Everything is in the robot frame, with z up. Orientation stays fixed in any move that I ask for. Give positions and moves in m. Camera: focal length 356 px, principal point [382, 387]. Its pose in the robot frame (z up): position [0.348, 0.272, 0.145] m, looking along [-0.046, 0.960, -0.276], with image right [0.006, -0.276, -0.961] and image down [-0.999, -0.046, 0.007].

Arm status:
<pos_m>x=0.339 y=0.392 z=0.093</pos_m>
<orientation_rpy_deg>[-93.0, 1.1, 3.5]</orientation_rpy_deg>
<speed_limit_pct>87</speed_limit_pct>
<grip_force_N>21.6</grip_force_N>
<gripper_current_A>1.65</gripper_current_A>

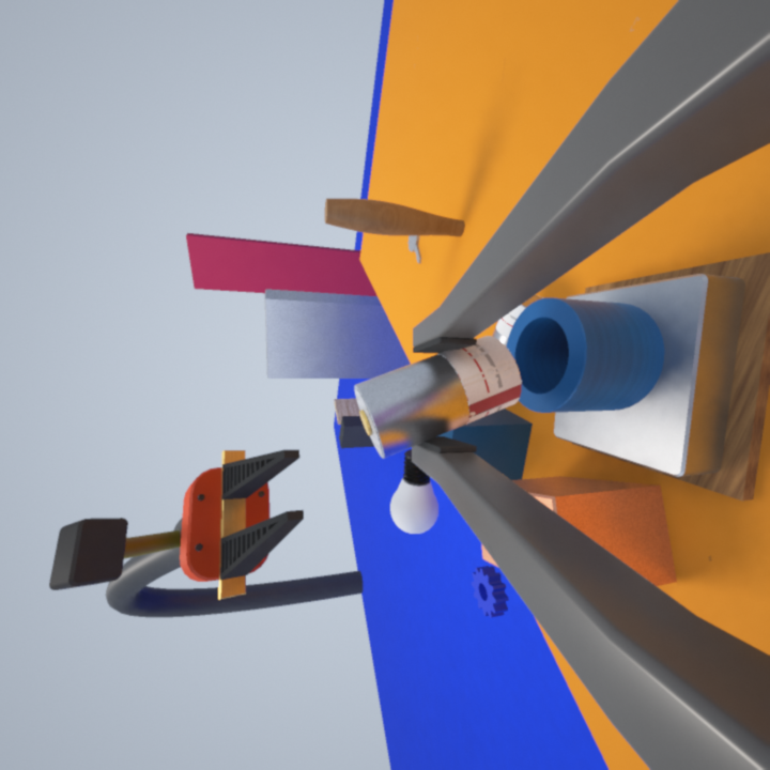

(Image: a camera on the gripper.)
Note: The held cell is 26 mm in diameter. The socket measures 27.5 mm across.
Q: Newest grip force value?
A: 21.6 N
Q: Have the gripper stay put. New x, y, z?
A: x=0.339 y=0.392 z=0.093
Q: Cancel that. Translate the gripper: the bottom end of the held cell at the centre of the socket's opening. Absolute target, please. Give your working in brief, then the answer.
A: Now at x=0.339 y=0.392 z=0.093
Move by x=0.005 y=-0.002 z=-0.015
x: 0.339 + 0.005 = 0.344
y: 0.392 - 0.002 = 0.390
z: 0.093 - 0.015 = 0.078
Answer: x=0.344 y=0.390 z=0.078
